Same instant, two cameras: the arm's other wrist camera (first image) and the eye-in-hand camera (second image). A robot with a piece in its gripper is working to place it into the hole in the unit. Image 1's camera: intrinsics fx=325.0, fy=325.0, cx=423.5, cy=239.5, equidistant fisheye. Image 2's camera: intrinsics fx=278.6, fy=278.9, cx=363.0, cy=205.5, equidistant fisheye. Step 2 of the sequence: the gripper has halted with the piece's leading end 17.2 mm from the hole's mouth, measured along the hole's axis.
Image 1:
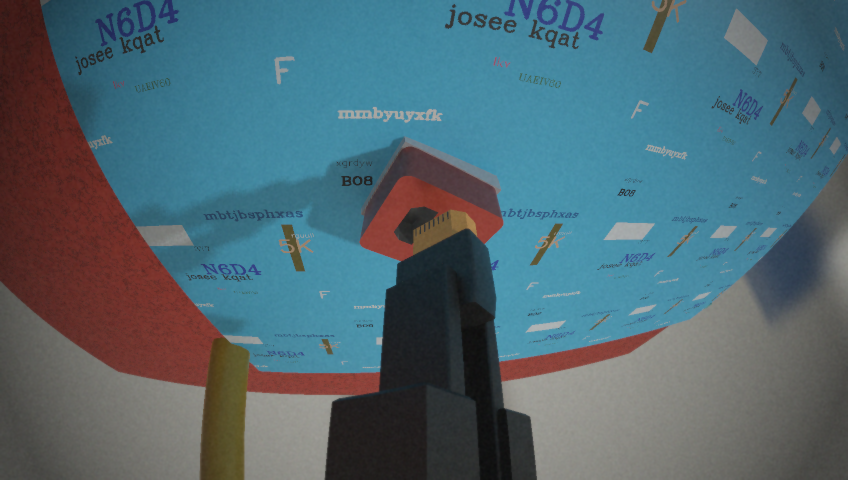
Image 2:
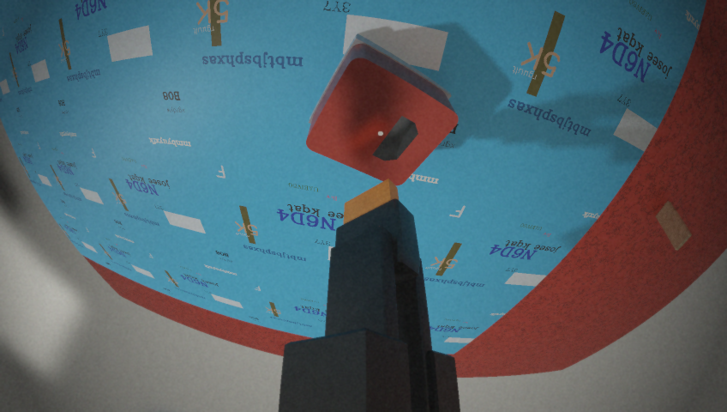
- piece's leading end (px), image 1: [440, 227]
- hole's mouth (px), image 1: [413, 225]
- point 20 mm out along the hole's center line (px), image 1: [412, 262]
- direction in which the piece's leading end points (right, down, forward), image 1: [0.00, -0.74, 0.68]
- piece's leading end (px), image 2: [373, 197]
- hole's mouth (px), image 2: [397, 141]
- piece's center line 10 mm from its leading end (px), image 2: [373, 216]
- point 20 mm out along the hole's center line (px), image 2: [402, 172]
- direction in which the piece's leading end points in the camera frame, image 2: [0.00, -0.74, 0.68]
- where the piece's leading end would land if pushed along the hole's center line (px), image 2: [372, 170]
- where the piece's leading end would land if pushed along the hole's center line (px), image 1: [438, 195]
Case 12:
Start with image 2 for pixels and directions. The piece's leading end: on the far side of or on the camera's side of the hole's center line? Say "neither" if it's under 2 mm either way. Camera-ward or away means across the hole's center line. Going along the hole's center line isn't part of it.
far side
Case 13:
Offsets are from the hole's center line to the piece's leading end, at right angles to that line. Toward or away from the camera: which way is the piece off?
Away from the camera
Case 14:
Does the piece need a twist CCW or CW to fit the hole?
It needs a 22° twist CCW.
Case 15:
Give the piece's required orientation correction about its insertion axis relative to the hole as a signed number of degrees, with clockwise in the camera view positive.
-22°
